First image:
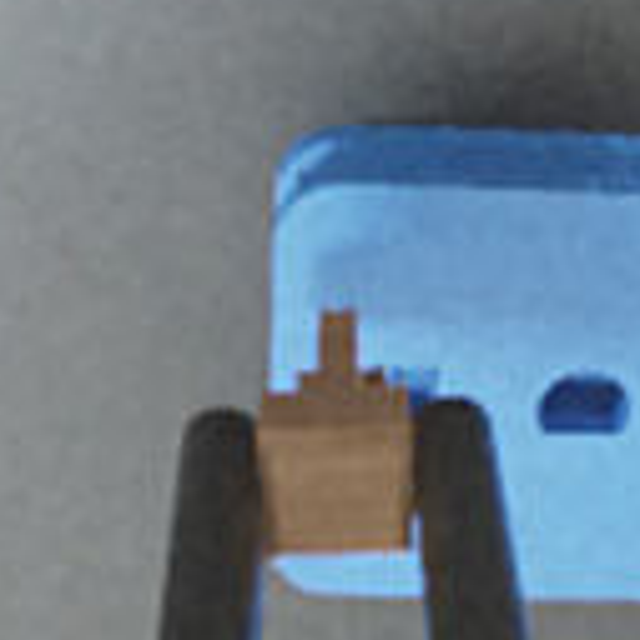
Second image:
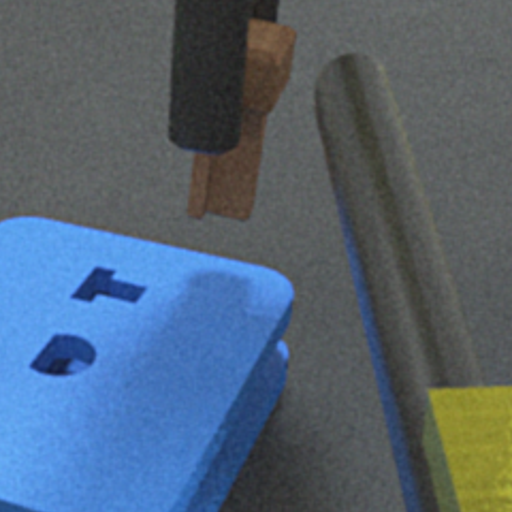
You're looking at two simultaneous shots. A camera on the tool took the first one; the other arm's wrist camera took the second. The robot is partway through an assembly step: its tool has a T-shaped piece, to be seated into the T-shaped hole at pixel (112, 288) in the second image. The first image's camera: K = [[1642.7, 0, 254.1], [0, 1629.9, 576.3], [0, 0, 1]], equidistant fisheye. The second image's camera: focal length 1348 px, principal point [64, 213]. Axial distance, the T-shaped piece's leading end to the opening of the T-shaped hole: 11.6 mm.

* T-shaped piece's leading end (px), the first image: [340, 347]
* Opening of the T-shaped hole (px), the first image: [411, 407]
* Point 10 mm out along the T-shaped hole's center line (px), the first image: [417, 462]
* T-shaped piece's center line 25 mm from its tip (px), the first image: [337, 485]
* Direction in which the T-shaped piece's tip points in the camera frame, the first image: [0.05, -0.55, 0.83]
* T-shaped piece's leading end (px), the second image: [221, 212]
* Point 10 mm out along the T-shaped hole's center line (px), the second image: [112, 228]
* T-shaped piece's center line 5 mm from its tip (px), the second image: [225, 181]
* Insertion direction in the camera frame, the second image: [0.02, 0.87, 0.50]
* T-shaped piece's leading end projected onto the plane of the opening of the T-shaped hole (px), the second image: [218, 281]
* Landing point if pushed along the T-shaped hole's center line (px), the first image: [338, 288]
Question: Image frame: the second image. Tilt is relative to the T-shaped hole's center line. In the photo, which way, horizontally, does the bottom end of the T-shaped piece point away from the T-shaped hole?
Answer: Left
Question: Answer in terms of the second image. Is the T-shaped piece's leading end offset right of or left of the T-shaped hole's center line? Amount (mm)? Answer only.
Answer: Right, 15.3 mm
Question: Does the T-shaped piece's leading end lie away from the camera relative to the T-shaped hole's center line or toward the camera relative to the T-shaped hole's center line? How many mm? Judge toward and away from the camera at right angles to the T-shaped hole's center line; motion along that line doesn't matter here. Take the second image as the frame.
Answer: Away, 2.6 mm
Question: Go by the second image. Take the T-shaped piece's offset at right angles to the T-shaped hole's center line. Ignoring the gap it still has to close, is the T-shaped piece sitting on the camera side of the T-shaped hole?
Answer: No
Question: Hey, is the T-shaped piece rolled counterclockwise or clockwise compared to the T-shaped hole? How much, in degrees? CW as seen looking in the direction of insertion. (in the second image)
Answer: Counterclockwise, 5°
